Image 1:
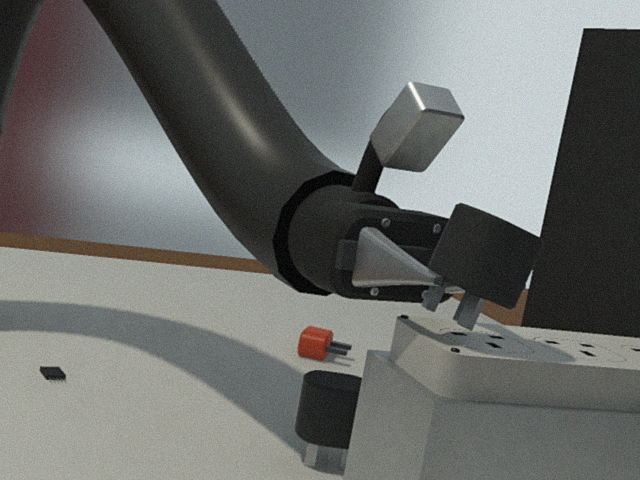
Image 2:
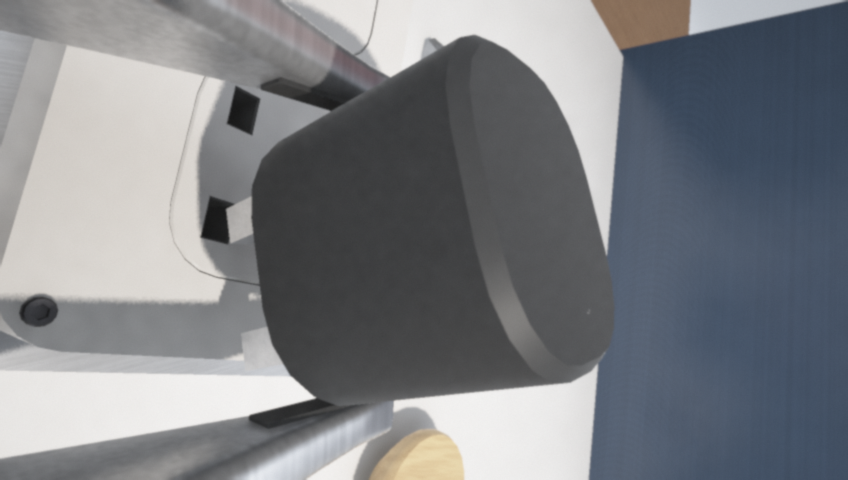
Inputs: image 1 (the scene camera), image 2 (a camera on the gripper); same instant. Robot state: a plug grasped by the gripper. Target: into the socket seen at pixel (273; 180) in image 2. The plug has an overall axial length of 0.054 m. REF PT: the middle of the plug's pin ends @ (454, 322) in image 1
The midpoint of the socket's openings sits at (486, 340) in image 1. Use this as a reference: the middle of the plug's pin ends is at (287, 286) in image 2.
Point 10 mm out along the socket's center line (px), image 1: (490, 321)
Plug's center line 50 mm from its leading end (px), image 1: (497, 229)
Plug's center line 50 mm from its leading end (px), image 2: (523, 211)
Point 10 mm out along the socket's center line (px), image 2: (304, 177)
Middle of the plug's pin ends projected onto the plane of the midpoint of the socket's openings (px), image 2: (261, 283)
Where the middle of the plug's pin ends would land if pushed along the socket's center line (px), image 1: (451, 338)
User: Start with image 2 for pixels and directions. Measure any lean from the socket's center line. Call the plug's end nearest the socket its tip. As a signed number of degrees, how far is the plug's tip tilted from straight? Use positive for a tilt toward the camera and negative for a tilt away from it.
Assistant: +3°
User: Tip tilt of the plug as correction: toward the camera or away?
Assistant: As correction, the tip should be tilted 3° away from the camera.
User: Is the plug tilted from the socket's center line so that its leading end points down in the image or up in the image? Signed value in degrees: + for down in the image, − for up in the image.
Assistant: 15
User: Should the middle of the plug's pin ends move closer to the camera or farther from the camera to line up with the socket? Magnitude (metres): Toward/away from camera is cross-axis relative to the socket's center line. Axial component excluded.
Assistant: Farther, 0.0029 m
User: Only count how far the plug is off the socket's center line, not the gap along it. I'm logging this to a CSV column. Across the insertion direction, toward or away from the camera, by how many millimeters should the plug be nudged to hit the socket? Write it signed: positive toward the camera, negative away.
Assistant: -2.9
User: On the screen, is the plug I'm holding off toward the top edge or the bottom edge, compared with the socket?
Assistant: bottom
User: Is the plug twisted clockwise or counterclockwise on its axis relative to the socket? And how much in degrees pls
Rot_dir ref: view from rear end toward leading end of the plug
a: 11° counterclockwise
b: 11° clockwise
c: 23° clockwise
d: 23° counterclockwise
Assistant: a
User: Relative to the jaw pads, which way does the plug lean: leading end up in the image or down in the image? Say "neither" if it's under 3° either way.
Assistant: Down
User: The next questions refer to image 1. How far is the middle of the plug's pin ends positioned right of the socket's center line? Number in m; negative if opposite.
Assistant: -0.0170
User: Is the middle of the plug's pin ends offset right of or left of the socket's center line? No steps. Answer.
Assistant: Left
